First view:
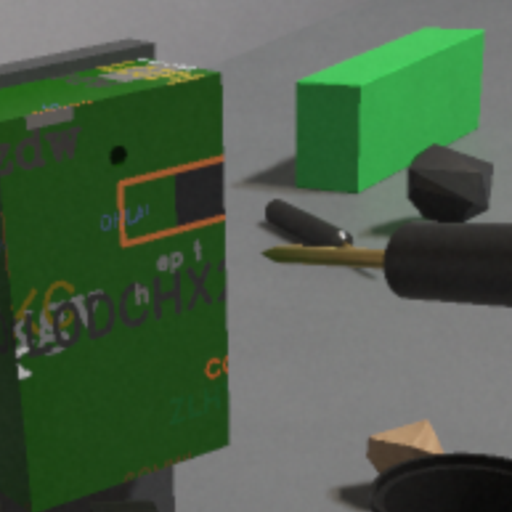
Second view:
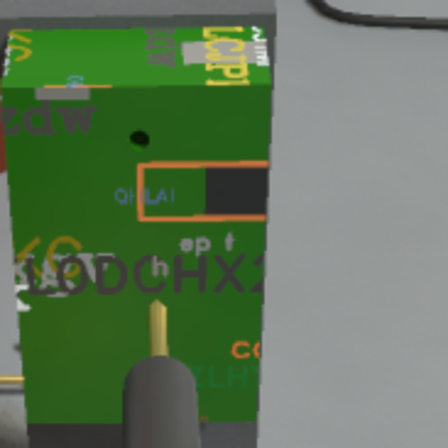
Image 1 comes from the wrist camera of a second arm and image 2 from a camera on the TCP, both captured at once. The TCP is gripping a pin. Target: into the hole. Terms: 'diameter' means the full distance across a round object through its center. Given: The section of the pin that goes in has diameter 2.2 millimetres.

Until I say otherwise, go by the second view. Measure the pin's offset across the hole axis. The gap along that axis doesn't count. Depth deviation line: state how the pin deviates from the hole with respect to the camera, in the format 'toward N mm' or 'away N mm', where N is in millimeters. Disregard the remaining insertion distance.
away 8.1 mm

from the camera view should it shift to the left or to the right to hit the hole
to the left

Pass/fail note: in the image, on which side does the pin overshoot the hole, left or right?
Right

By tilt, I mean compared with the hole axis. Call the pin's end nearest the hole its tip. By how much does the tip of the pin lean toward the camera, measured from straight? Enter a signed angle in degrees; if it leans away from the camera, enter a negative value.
-10°

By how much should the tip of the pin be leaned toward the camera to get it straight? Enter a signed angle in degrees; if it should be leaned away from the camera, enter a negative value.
10°

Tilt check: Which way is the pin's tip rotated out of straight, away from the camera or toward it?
The tip is rotated 10° away from the camera.
